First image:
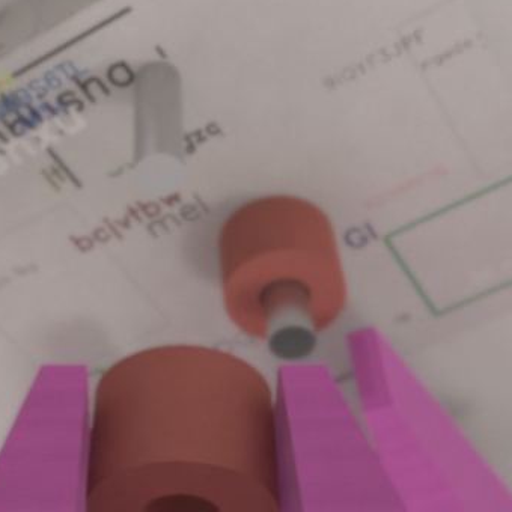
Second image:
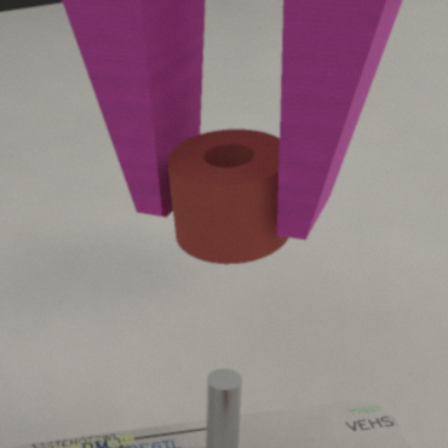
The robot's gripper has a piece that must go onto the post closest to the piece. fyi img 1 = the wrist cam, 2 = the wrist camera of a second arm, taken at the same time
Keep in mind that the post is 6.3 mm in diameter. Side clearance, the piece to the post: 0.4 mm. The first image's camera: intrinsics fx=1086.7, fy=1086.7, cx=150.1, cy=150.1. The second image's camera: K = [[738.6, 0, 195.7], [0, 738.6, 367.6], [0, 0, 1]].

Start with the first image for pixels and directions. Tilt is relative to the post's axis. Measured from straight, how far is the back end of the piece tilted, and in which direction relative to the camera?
6°, away from the camera
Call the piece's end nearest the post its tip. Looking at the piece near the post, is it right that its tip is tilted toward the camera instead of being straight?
Yes
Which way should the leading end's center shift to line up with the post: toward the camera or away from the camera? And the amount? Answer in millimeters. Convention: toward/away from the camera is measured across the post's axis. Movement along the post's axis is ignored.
4.0 mm toward
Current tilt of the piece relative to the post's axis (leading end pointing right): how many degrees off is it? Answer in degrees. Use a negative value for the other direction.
3
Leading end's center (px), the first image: [183, 399]
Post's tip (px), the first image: [159, 175]
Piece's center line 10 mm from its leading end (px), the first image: [181, 491]
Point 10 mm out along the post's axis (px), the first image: [160, 229]
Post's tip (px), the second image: [224, 379]
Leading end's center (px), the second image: [232, 233]
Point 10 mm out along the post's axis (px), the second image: [225, 332]
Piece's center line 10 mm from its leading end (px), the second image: [229, 171]
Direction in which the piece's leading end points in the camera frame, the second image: [0.08, 0.74, 0.66]
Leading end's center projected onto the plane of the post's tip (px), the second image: [227, 394]
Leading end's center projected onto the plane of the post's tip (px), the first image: [175, 202]
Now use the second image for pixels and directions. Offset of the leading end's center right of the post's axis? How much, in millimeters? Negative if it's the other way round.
0.6
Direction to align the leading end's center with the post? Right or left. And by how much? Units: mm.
0.6 mm left
